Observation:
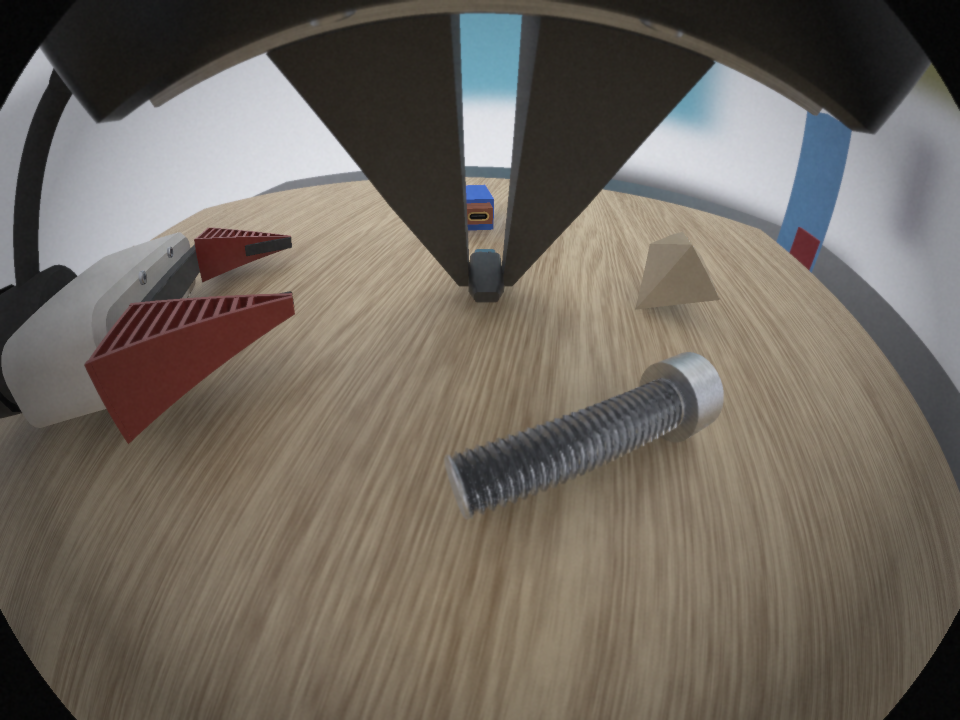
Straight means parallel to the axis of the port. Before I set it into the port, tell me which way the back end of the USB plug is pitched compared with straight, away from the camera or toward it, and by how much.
Toward the camera by 2°
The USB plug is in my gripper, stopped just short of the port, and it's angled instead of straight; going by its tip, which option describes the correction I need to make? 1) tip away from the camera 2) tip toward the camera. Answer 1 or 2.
2
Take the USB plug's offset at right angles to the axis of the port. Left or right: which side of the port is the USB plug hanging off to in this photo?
left
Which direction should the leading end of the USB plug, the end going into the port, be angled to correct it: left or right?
left
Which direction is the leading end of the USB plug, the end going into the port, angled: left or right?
right
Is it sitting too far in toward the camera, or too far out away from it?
Too far out away from it
